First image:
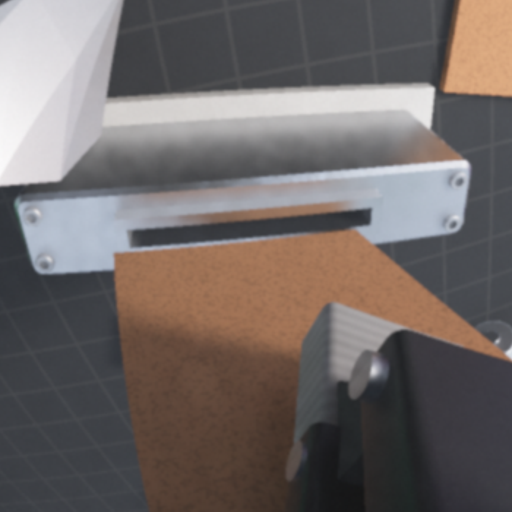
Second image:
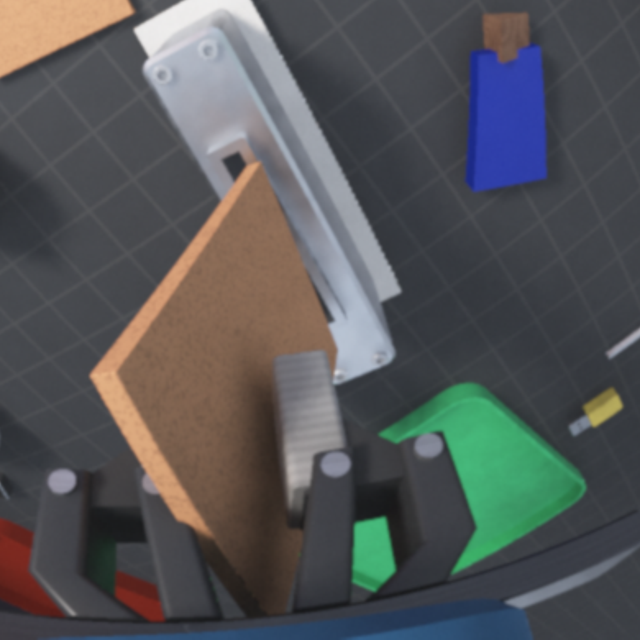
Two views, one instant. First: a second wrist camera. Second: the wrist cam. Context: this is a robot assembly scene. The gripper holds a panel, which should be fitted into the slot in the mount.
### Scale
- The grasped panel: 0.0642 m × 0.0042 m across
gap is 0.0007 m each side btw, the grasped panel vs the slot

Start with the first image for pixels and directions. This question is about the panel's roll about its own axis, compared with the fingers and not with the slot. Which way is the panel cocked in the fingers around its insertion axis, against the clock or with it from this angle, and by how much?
Against the clock, 18°
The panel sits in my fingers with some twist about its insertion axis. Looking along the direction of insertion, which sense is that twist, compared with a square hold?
Counterclockwise
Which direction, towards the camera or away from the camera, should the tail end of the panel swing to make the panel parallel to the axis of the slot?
away
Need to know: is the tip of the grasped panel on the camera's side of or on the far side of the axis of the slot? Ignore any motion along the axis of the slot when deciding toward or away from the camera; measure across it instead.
far side
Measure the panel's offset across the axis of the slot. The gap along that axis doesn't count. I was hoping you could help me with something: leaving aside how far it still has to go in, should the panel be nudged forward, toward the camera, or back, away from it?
forward
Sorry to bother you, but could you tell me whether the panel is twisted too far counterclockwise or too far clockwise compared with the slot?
Clockwise
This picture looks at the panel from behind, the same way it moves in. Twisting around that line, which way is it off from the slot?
Clockwise.
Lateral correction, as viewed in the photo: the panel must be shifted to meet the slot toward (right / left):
Right
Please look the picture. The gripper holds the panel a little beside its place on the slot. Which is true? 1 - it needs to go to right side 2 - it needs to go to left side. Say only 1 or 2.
1
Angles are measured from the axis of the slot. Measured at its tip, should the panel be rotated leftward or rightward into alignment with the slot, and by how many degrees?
Rightward, 10°
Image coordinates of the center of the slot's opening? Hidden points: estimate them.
(252, 229)
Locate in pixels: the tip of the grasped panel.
(240, 249)
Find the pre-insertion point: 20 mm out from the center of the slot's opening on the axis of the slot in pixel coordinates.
(262, 273)
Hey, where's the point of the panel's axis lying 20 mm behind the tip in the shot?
(263, 286)
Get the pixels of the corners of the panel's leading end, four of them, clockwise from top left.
(113, 252), (355, 229), (354, 243), (115, 268)
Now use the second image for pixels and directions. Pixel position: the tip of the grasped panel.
(295, 263)
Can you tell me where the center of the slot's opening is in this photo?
(282, 247)
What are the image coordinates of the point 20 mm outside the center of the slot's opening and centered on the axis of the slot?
(285, 283)
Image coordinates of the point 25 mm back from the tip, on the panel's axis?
(282, 306)
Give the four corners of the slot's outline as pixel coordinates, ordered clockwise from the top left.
(221, 159), (238, 150), (335, 321), (319, 328)
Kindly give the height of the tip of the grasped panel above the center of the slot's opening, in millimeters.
5.7
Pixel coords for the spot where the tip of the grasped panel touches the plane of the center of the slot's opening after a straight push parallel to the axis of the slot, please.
(294, 253)
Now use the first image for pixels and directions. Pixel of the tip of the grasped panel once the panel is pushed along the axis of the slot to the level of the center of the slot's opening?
(238, 237)
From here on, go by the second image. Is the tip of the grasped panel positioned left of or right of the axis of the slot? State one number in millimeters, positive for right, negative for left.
3.4
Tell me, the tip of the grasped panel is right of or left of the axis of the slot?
right
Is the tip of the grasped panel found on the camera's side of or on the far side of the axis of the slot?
far side
